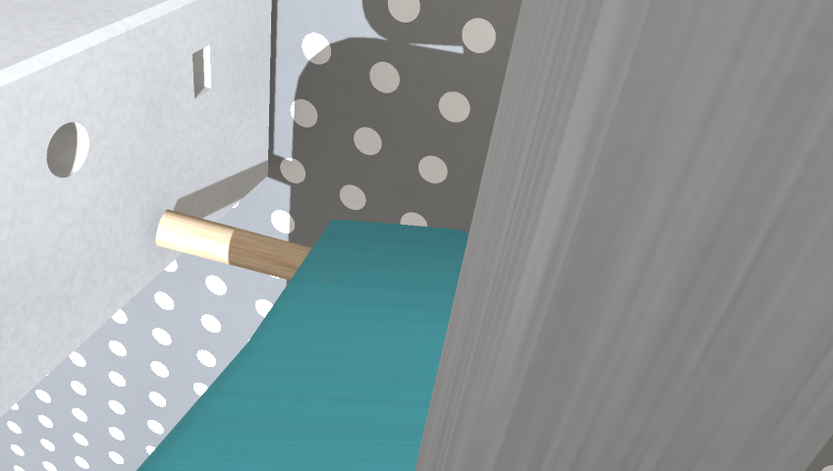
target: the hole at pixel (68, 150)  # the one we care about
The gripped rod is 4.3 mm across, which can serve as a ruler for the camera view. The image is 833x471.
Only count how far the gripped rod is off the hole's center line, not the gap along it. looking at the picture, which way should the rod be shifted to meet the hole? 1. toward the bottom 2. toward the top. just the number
2
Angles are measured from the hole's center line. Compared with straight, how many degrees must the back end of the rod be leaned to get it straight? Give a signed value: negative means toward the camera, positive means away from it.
-17°
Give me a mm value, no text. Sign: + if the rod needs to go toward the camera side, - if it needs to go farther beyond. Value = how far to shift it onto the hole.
18.2
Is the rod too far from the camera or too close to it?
Too far from the camera, by 18.2 mm.
